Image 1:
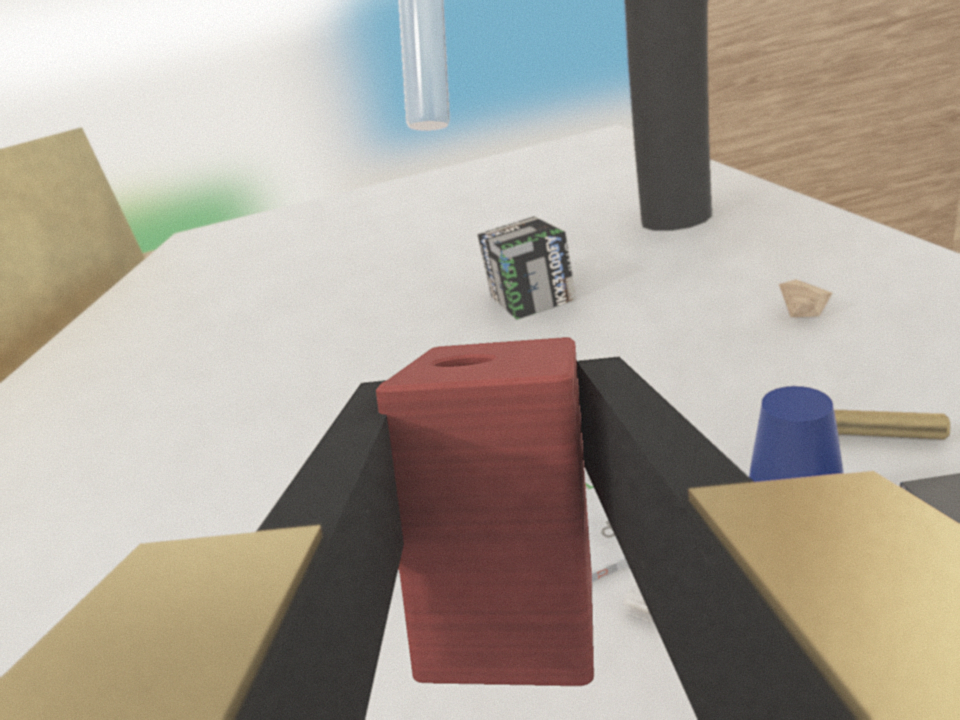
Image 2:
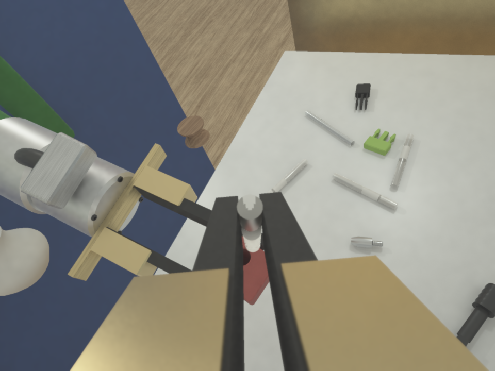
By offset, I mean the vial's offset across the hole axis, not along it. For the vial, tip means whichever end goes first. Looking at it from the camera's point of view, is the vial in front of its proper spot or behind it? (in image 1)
behind
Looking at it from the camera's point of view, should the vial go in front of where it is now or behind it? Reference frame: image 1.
front
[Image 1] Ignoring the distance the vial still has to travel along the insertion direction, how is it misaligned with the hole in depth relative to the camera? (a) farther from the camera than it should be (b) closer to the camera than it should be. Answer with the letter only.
a
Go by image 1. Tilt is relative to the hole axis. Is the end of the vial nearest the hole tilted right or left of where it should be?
left
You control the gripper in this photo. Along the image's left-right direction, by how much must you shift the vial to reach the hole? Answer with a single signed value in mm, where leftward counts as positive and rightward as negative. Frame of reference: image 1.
-2 mm
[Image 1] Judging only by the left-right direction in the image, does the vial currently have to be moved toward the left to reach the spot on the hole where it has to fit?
No
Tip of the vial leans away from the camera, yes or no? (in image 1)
No
